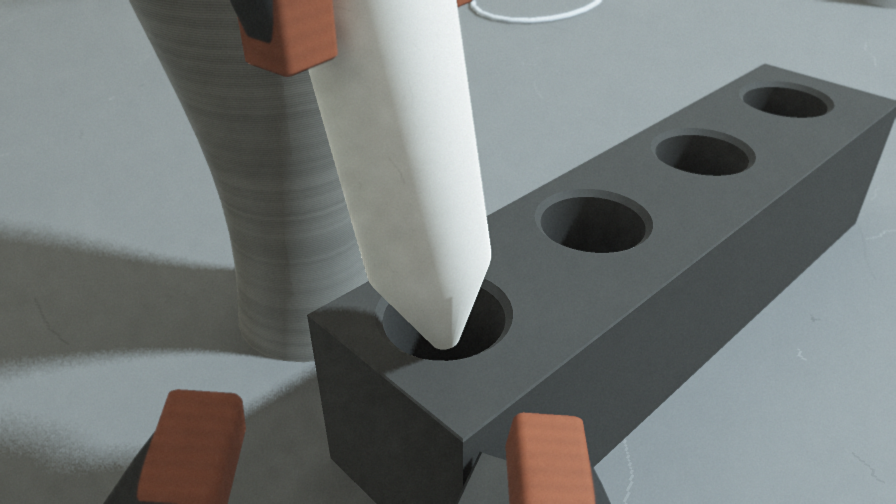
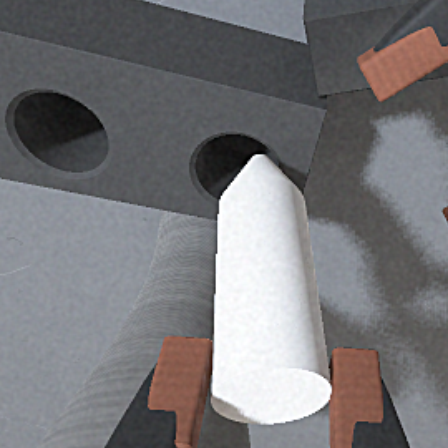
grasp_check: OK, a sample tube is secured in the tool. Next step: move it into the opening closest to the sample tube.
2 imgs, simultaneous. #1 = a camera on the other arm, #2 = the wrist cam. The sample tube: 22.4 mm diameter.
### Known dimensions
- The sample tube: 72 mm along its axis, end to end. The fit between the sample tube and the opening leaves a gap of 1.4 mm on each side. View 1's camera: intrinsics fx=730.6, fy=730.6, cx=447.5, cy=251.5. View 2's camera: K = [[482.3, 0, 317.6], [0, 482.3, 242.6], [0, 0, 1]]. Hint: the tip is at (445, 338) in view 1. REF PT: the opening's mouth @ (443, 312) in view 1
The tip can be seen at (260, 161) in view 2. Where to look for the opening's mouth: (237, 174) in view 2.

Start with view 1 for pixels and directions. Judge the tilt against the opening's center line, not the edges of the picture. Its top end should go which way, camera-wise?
Away from the camera.

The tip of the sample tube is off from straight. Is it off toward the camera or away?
away

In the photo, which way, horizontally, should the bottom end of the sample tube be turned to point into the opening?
Left

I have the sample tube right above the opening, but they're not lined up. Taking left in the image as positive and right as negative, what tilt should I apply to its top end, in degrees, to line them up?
-7.7°

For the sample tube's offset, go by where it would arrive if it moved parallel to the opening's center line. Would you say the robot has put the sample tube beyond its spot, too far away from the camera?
No

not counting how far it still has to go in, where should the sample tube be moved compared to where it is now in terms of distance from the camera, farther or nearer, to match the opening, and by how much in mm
farther, 8.6 mm
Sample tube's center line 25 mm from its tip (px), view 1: (423, 237)
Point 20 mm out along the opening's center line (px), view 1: (442, 231)
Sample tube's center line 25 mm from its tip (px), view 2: (263, 222)
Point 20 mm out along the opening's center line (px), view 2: (228, 217)
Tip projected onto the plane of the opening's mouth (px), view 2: (260, 160)
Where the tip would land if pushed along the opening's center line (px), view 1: (445, 341)

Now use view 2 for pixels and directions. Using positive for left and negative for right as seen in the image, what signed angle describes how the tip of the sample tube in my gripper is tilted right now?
7.5°

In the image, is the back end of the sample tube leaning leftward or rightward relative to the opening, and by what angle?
Rightward, 7.5°
